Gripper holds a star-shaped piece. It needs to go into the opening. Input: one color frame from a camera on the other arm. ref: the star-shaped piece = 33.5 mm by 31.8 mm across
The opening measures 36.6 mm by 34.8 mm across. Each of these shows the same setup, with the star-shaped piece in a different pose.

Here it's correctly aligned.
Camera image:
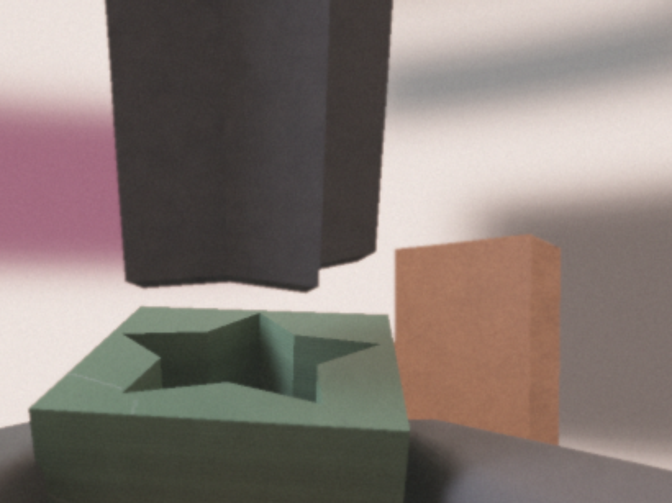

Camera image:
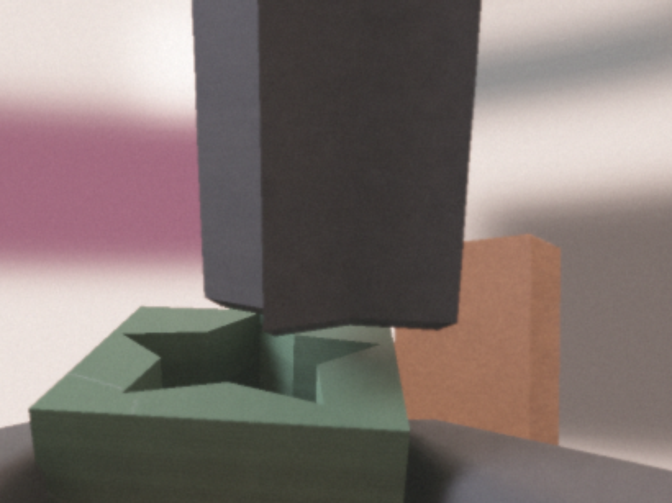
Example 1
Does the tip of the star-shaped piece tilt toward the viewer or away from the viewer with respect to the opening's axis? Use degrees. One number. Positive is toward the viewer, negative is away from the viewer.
3.6
